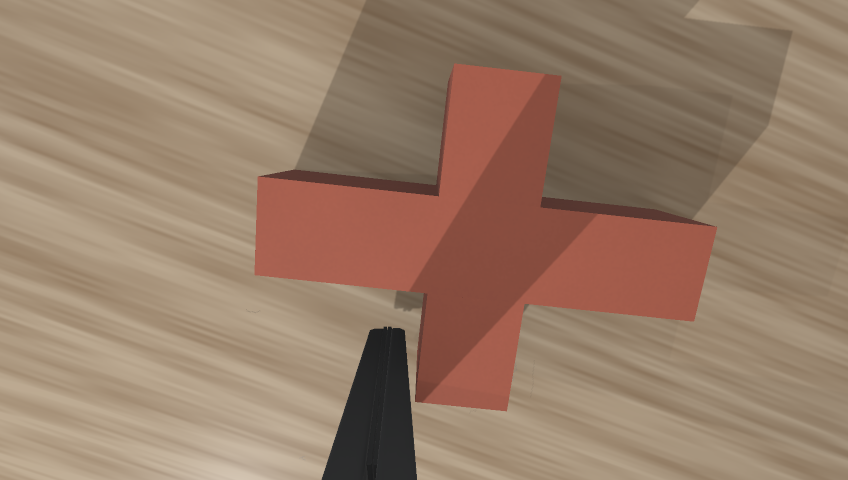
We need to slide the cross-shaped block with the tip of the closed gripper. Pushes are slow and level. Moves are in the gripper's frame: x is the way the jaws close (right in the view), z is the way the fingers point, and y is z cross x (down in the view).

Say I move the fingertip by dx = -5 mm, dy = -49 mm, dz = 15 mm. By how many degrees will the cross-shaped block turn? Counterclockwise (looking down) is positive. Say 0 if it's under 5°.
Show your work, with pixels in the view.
The push goes from (388, 336) to (362, 128).
In the view, it goes mostly up.
The center of mass is at (476, 238). Projected to the push's height, it's at (473, 233).
The push's line passes left of the center of mass.
Pushing up, left of the center of mass, turns it clockwise.
Answer: -39

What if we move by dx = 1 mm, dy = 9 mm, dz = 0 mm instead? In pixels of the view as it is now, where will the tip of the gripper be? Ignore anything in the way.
(394, 363)
